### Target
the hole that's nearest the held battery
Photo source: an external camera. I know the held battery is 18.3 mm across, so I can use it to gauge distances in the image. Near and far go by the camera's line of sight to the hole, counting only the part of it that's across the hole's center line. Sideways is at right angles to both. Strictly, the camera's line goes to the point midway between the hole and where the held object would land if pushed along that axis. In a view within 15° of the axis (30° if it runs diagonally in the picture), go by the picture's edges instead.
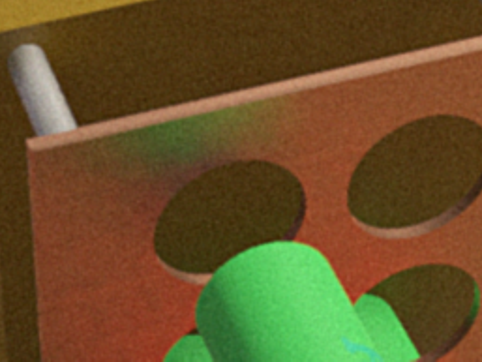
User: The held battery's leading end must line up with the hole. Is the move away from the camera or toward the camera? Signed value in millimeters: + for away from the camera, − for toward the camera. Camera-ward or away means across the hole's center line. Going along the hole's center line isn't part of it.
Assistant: -1.9
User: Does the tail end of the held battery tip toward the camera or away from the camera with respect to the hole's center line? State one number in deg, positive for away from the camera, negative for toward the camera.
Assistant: 0
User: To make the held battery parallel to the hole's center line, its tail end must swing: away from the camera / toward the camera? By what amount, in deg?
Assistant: 0°
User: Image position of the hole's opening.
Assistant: (230, 223)
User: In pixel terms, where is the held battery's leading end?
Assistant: (262, 295)
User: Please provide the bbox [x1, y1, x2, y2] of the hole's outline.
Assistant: [153, 160, 306, 284]
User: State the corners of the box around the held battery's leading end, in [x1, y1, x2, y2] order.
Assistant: [194, 240, 329, 349]
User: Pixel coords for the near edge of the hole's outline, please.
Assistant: (204, 172)
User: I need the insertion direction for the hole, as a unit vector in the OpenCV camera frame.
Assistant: [-0.26, -0.50, 0.82]
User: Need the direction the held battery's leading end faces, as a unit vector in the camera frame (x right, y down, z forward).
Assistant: [-0.26, -0.50, 0.82]
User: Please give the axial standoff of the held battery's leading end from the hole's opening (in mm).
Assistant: 11.3 mm
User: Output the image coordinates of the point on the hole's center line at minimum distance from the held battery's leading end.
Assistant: (262, 284)
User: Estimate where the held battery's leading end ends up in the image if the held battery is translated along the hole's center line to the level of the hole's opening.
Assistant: (230, 234)
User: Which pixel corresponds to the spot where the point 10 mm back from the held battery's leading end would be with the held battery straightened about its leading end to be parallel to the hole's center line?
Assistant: (292, 353)
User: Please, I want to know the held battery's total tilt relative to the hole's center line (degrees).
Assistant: 0°
